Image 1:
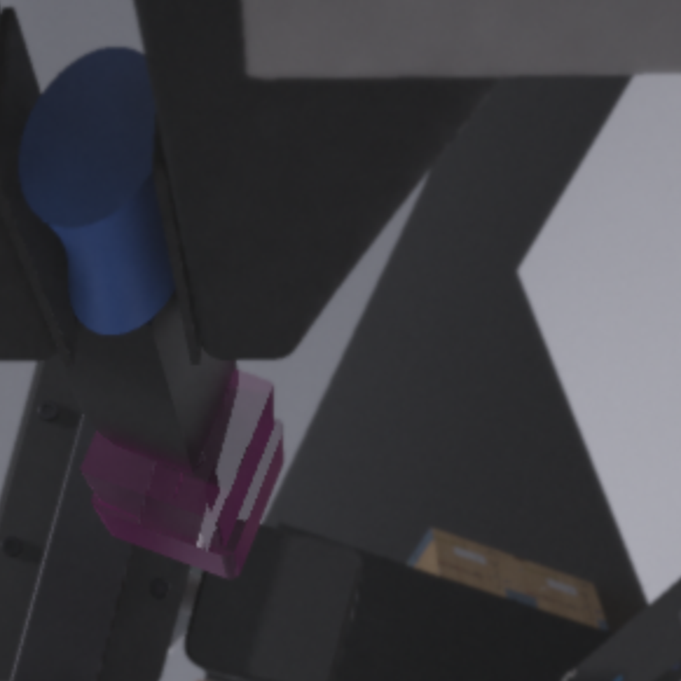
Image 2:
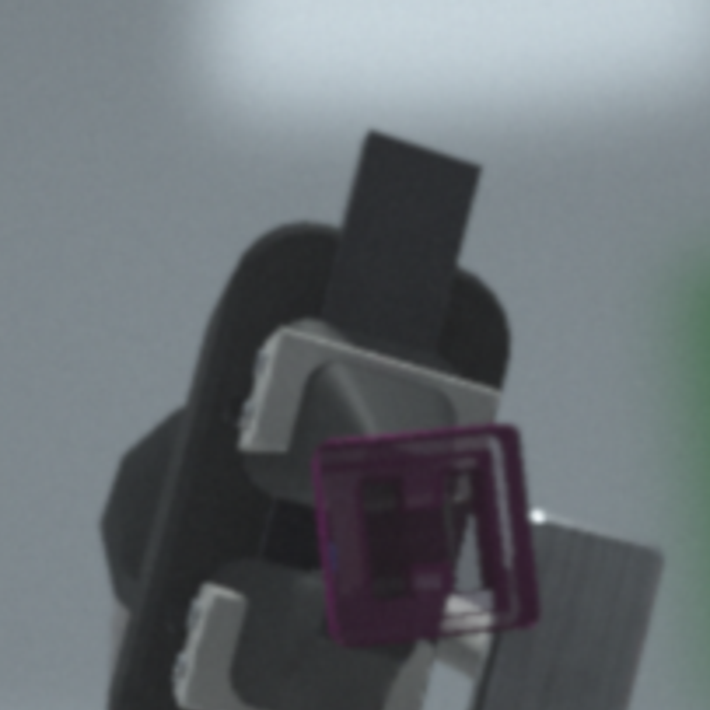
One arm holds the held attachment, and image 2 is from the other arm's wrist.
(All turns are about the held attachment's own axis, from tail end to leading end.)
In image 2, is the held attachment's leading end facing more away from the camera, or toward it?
toward

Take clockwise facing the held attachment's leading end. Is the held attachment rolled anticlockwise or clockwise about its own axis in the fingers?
anticlockwise

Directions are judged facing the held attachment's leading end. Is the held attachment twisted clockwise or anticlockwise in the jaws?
anticlockwise
